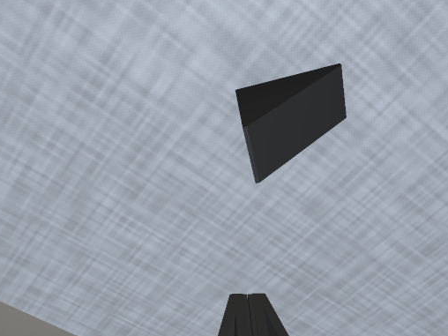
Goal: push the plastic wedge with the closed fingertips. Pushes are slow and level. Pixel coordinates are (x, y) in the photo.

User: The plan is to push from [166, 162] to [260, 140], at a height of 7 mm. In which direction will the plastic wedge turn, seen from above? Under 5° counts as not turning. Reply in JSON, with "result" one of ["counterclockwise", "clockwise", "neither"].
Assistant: {"result": "counterclockwise"}

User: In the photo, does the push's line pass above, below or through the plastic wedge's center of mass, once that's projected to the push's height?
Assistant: Below it

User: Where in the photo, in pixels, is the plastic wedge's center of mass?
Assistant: [280, 118]

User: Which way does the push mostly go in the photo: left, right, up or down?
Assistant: right
